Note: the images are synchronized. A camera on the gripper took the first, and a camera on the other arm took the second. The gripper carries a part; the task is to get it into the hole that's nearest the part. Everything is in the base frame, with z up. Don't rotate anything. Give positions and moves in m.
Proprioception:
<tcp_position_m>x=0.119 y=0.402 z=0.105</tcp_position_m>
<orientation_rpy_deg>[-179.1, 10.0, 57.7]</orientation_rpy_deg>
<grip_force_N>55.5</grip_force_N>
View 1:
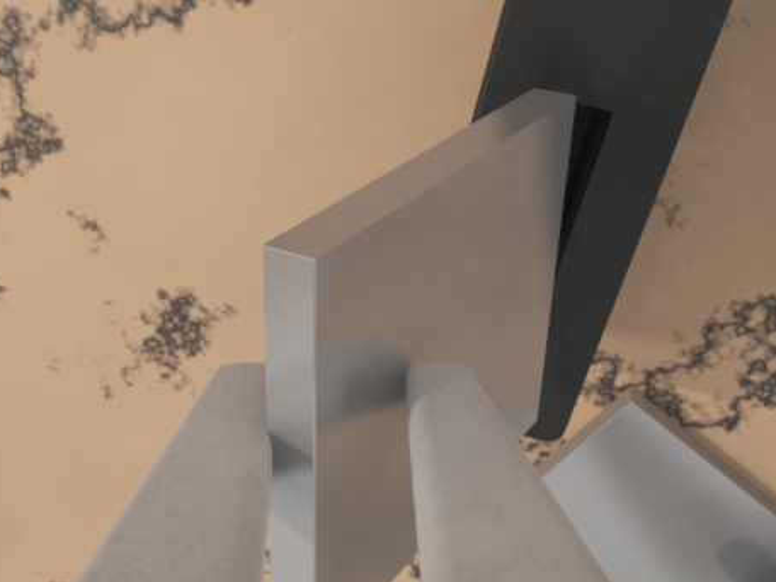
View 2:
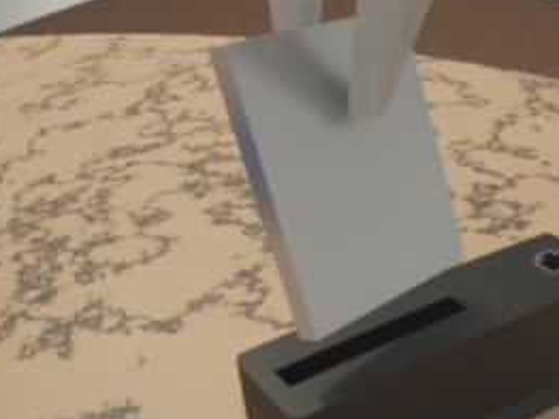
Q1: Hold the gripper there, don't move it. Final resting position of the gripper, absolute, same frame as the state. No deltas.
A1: x=0.119 y=0.402 z=0.105
